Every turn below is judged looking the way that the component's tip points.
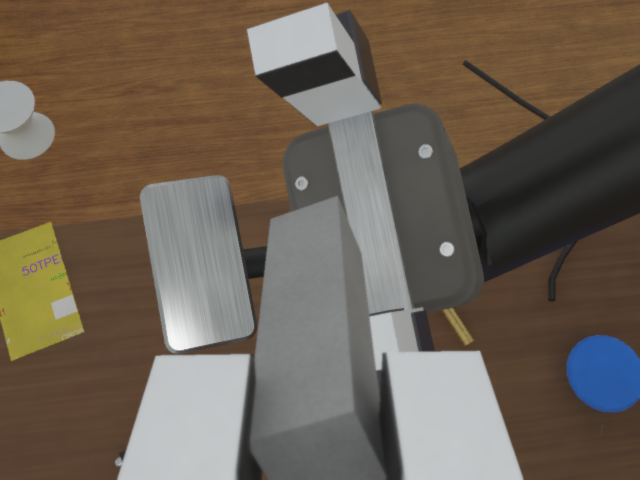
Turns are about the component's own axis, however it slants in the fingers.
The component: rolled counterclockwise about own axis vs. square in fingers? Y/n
Yes
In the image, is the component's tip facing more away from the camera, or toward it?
Away
